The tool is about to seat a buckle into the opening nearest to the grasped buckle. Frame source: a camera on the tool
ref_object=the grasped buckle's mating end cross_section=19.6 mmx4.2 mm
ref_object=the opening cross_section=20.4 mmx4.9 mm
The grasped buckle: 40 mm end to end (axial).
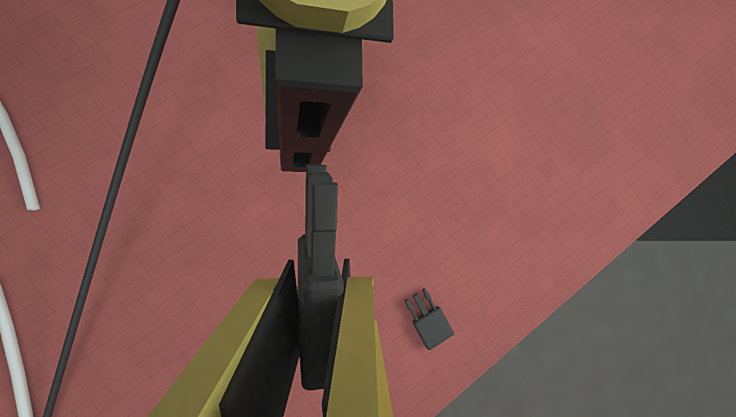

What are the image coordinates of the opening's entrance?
[311, 122]

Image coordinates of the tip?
[320, 173]

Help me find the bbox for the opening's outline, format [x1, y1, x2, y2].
[295, 100, 331, 137]

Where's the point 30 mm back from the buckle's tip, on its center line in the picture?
[316, 312]

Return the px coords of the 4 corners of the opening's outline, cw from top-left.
[300, 100], [331, 103], [318, 137], [295, 136]

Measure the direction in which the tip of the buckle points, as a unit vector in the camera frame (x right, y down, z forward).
[0.07, -0.95, -0.30]

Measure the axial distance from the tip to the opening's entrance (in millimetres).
9.8 mm

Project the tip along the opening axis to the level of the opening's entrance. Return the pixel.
[319, 121]

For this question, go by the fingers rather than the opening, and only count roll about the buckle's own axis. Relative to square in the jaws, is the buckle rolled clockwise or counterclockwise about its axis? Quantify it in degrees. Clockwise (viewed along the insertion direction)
clockwise, 14°

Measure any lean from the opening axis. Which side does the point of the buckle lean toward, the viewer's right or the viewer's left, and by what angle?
The viewer's right, 2°

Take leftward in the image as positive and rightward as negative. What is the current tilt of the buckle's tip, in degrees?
-2°

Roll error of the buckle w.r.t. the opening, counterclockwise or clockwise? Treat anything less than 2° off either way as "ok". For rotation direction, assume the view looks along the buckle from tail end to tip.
ok

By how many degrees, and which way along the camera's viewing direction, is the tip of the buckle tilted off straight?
22° toward the camera

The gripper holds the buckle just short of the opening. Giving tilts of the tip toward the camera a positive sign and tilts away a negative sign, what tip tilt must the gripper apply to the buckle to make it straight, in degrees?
-22°
